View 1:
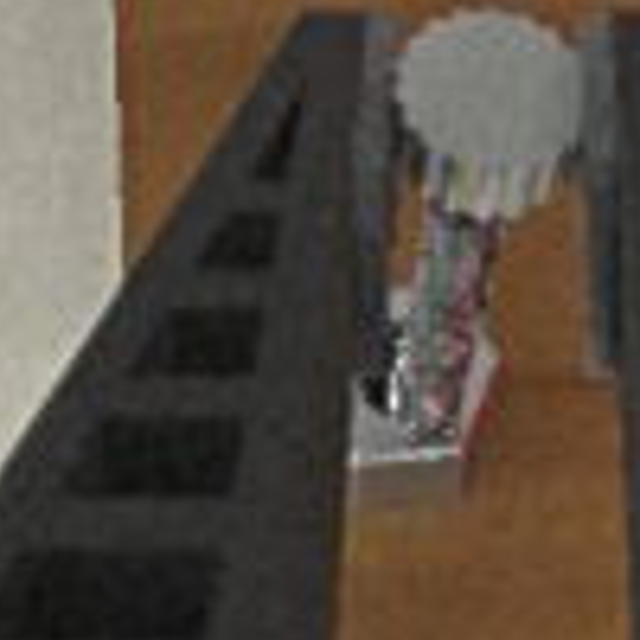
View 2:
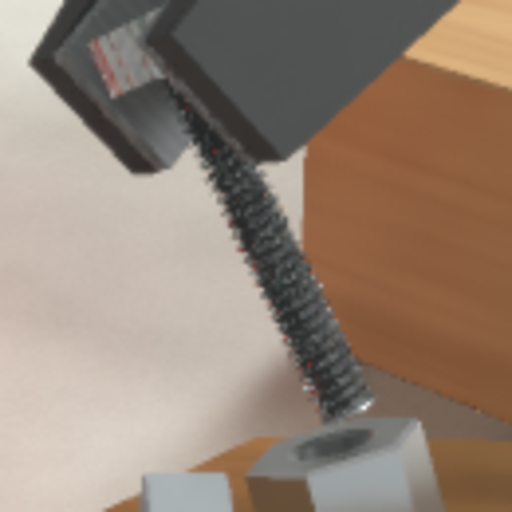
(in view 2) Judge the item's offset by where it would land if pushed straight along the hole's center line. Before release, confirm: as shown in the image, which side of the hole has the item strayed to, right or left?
Right
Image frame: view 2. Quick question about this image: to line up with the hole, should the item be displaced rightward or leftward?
It should be displaced leftward.
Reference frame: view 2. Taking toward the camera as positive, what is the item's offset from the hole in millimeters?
-3.4 mm
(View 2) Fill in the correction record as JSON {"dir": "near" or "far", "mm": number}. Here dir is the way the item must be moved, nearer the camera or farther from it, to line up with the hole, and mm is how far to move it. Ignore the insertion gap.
{"dir": "near", "mm": 3.4}
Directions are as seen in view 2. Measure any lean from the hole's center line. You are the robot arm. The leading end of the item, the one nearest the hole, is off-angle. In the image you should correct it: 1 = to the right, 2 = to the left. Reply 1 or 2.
2
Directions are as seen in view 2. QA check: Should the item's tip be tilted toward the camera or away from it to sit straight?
The tip should be tilted 2.7° away from the camera.
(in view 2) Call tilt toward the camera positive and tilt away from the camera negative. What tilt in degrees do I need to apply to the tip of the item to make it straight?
-2.7°
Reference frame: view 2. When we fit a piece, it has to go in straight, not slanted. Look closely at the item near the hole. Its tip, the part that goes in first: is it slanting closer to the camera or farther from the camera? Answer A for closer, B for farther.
A
